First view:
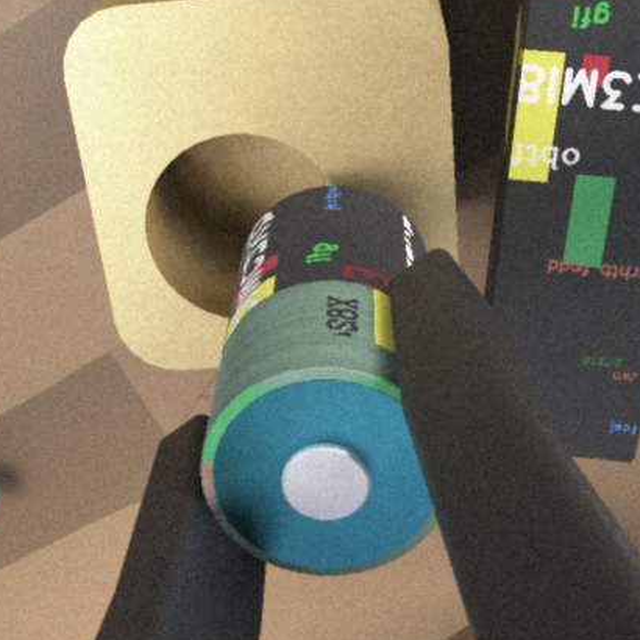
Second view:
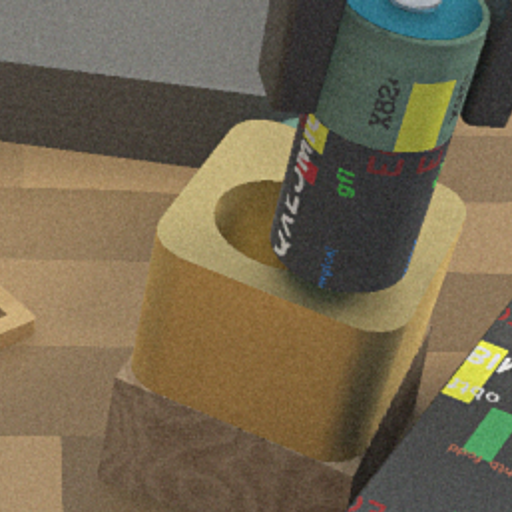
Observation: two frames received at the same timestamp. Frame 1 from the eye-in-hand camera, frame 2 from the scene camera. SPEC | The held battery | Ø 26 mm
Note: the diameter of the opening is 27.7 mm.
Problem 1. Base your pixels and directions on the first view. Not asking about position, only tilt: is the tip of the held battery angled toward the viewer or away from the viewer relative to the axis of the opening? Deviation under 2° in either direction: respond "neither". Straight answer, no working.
neither
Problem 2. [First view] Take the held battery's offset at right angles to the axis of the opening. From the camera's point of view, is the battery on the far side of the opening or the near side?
The far side
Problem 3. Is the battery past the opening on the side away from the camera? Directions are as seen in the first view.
Yes
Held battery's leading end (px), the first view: [334, 273]
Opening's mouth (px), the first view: [244, 230]
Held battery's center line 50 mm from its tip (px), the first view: [326, 479]
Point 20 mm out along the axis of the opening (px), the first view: [231, 293]
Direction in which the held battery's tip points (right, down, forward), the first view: [0.02, -0.51, 0.86]
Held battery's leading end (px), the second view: [339, 249]
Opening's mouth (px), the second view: [286, 224]
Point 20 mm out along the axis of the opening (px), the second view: [309, 133]
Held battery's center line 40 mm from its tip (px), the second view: [396, 54]
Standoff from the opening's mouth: 3 mm
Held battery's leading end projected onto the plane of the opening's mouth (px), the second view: [334, 264]
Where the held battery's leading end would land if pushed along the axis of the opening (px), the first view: [335, 263]
